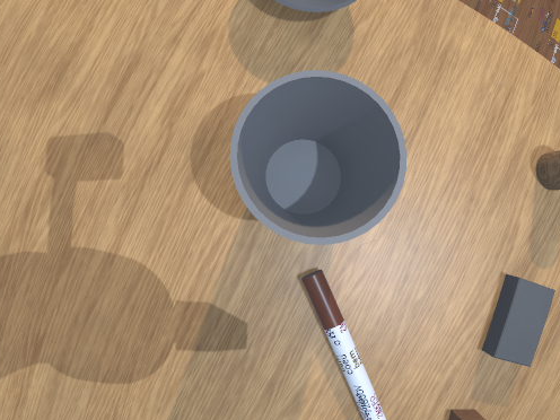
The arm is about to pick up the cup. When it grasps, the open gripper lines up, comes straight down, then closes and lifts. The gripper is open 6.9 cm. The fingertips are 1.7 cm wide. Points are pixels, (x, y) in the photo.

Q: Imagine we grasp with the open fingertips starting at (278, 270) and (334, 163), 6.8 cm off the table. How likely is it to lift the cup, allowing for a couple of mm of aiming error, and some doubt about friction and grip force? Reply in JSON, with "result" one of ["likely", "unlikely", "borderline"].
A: {"result": "likely"}
